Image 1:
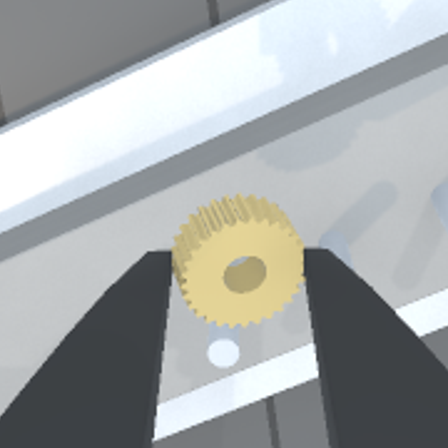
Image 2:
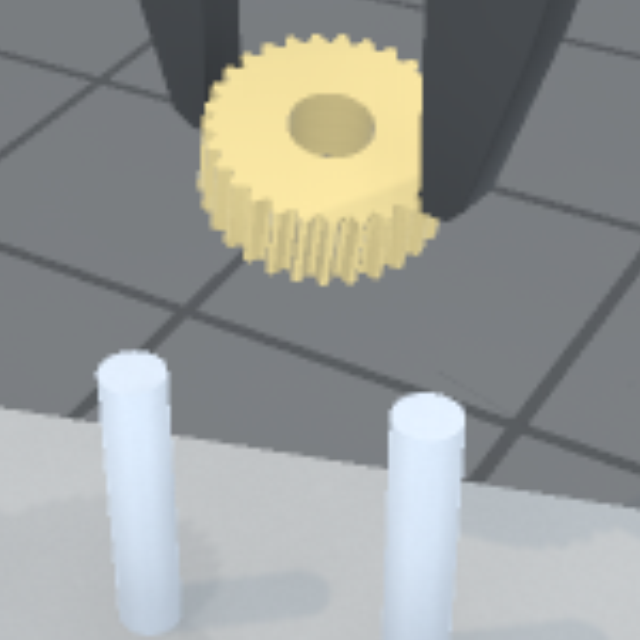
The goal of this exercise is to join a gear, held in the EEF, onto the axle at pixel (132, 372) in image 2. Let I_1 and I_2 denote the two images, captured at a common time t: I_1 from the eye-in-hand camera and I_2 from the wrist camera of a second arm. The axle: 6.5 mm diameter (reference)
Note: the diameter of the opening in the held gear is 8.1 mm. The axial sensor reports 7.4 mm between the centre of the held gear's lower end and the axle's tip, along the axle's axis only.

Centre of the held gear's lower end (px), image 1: (232, 248)
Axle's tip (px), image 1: (223, 353)
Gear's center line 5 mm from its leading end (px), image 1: (239, 263)
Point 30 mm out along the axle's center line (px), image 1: (222, 433)
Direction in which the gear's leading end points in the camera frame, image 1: [-0.23, -0.53, 0.82]
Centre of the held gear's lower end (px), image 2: (321, 186)
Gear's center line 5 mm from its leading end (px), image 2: (327, 152)
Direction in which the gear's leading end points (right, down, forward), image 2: [0.01, 0.59, 0.80]
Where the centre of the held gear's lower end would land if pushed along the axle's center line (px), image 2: (321, 250)
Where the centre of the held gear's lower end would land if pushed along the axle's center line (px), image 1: (232, 233)

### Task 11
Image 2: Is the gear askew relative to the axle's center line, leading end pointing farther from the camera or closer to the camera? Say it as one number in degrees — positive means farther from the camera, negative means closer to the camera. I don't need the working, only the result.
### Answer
18

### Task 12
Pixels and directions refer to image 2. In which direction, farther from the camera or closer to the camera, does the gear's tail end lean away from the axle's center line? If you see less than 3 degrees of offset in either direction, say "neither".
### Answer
Closer

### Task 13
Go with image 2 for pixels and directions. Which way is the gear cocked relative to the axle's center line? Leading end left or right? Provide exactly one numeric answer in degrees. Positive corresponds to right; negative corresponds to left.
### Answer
-4

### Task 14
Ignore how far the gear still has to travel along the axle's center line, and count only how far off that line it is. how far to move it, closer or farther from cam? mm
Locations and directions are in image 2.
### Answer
closer, 18.7 mm

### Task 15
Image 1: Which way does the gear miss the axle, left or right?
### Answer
right

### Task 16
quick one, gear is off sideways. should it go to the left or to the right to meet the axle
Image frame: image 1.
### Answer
to the left

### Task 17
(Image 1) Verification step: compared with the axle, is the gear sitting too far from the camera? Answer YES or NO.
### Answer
NO

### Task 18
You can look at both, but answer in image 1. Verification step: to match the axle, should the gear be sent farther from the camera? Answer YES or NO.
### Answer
YES

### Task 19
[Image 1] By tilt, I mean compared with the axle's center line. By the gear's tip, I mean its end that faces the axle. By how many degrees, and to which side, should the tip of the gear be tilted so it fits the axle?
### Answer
15° to the right
